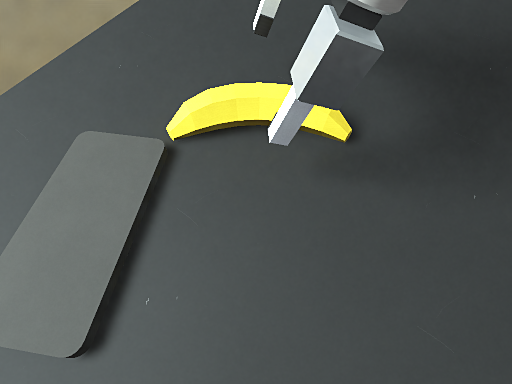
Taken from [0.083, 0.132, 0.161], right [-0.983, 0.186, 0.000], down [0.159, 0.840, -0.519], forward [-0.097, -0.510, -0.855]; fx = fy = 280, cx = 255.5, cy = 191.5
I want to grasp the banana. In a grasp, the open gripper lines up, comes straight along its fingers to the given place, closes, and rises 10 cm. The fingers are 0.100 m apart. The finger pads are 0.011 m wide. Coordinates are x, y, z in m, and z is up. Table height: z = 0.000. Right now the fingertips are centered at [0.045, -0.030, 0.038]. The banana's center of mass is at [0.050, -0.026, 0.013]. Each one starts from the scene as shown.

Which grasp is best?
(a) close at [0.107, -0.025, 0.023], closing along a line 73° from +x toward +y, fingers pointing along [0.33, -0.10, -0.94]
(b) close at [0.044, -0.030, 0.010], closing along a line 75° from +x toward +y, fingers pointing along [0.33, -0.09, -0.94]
(b)
